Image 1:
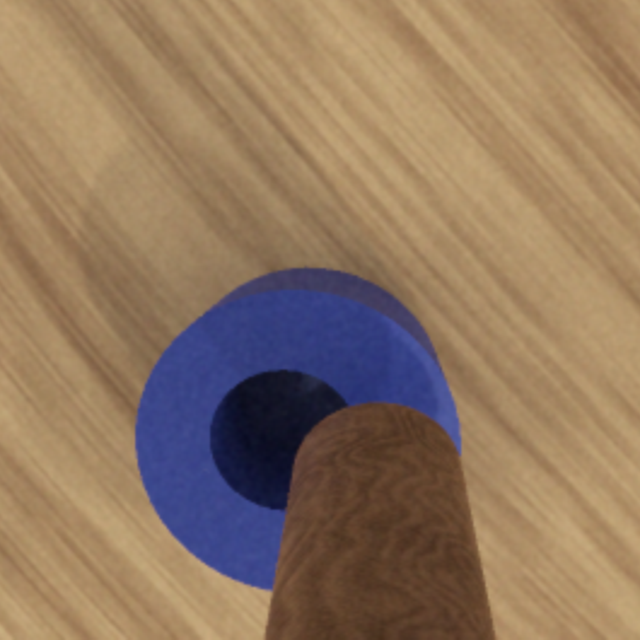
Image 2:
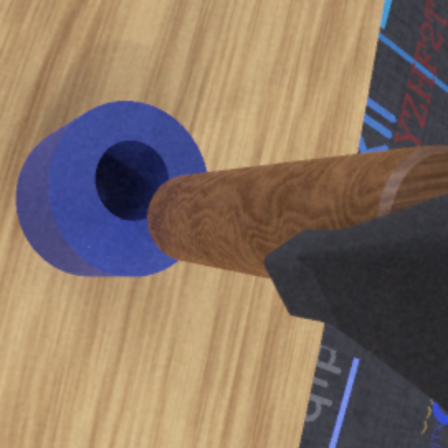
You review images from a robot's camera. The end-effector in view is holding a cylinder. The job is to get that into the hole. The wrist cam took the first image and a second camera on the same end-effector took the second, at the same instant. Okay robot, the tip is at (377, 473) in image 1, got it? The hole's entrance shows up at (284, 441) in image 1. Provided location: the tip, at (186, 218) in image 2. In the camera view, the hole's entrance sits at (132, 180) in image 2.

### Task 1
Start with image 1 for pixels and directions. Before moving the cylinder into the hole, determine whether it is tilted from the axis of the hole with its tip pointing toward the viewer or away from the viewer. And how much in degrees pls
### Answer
9.3° toward

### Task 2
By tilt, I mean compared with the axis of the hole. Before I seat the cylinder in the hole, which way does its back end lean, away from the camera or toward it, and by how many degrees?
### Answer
Away from the camera, by 9.3 degrees.

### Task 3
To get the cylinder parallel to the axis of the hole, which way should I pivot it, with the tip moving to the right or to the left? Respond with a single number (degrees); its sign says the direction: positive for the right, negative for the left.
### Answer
1.3

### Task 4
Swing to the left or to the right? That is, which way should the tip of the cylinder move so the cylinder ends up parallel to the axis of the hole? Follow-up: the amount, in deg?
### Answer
1.3° right

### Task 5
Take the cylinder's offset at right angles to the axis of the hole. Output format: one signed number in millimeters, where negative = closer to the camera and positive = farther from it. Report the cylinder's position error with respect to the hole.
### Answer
-2.7

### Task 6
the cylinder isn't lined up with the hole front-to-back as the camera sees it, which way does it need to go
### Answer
back, away from the camera
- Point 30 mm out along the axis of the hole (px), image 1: (267, 492)
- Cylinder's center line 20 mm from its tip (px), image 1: (378, 534)
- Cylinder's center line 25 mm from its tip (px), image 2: (218, 219)
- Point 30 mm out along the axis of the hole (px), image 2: (174, 168)
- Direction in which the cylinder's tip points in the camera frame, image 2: [-0.47, -0.02, 0.88]
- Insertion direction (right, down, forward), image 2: [-0.59, 0.06, 0.80]
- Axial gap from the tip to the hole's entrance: 20.6 mm
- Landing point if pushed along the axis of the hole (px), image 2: (157, 222)
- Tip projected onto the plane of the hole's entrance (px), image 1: (376, 440)

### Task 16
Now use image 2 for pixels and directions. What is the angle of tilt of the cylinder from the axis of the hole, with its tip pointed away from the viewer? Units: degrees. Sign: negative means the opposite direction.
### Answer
8.9

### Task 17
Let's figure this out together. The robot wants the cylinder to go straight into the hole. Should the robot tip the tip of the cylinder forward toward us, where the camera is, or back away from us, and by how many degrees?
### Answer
Forward toward us, 8.9 degrees.

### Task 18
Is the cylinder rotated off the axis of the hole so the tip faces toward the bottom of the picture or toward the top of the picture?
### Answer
Up

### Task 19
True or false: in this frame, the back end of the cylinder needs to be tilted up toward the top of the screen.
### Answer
True
